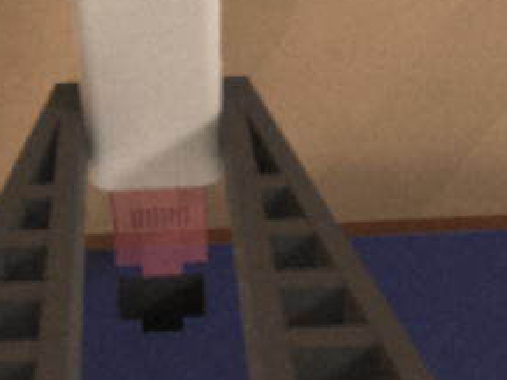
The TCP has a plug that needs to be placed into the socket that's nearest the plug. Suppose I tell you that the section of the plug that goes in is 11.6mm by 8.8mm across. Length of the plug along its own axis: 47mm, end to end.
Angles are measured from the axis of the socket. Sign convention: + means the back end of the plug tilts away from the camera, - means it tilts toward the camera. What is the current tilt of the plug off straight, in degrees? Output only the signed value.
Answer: +9
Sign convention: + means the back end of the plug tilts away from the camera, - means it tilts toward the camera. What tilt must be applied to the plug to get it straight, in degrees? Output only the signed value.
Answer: -9
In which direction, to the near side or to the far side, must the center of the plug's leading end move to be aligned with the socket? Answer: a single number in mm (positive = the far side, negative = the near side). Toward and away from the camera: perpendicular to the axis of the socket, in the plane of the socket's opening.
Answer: 0.6
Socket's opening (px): [161, 296]
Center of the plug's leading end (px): [161, 247]
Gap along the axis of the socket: 12.1 mm
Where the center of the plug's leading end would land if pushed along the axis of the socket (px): [164, 299]
